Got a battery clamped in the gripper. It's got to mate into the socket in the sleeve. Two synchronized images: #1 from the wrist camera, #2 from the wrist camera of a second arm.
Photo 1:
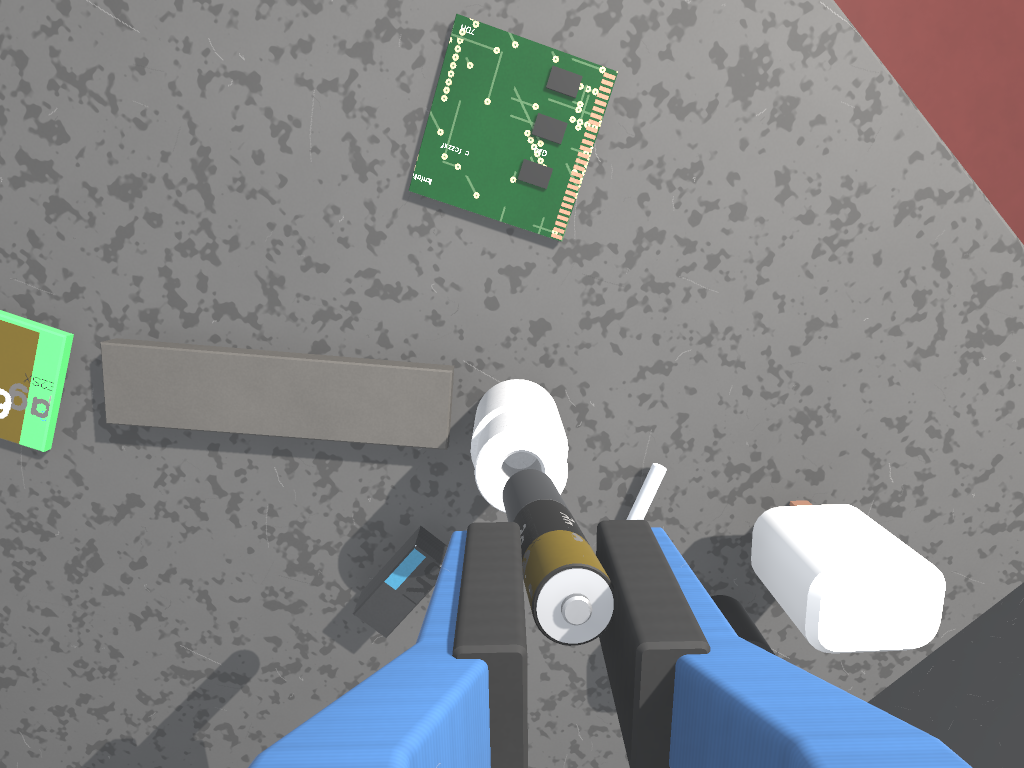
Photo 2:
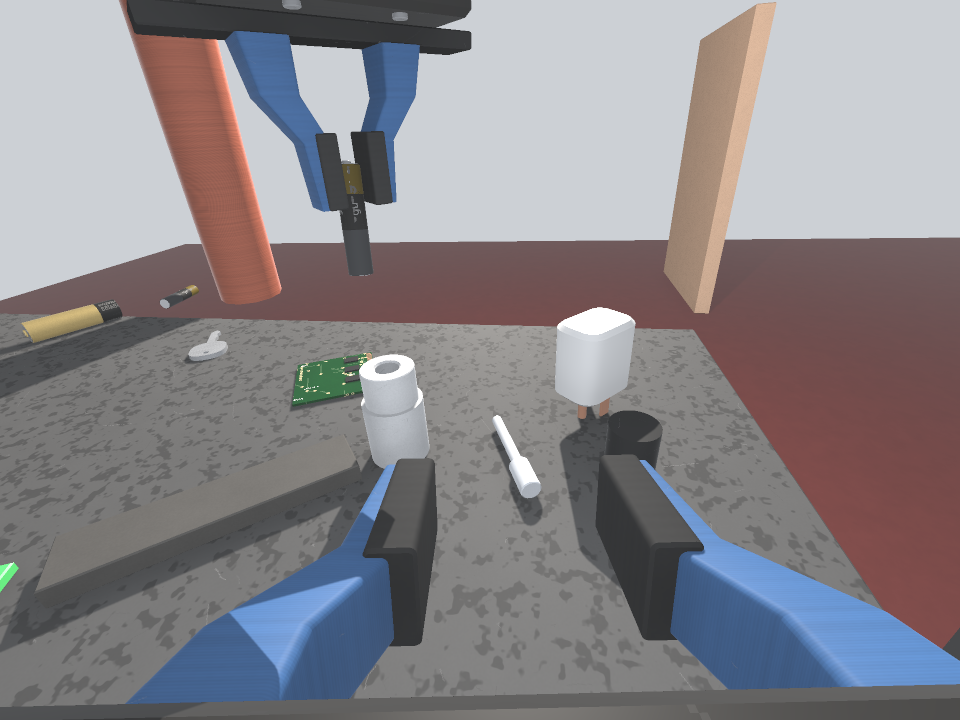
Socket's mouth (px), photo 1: [521, 472]
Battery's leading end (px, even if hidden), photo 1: [529, 494]
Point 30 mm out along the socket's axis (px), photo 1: [525, 524]
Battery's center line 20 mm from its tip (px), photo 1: [544, 532]
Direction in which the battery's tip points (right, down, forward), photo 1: [-0.10, -0.11, 0.99]
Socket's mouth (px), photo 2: [386, 366]
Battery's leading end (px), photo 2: [361, 274]
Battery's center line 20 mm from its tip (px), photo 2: [354, 226]
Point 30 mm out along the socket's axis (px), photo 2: [376, 305]
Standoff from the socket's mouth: 41.1 mm
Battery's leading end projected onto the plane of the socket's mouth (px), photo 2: [376, 357]
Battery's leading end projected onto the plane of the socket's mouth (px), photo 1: [522, 429]
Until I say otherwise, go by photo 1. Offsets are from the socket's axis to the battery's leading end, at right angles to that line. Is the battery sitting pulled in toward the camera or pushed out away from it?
Pulled in toward the camera, 12.0 mm.
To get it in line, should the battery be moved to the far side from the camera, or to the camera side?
To the far side from the camera, 12.0 mm.
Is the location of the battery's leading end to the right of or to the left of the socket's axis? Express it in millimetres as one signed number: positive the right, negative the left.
1.3
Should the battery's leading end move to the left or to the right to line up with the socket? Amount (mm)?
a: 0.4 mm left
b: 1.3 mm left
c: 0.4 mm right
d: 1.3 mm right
b
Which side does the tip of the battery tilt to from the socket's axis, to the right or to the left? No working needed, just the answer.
Left
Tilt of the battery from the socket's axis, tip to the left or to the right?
Left
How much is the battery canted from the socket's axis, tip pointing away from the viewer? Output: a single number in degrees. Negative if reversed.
6
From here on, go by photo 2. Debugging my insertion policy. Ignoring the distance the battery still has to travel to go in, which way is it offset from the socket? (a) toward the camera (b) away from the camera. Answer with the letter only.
b
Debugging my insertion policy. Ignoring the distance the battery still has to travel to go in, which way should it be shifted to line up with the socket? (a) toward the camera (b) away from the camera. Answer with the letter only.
a
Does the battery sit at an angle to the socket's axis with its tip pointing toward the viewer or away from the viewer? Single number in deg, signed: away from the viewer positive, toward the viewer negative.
-8
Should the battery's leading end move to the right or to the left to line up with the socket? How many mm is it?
Right, 3.8 mm
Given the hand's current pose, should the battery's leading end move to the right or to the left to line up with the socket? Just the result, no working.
Right
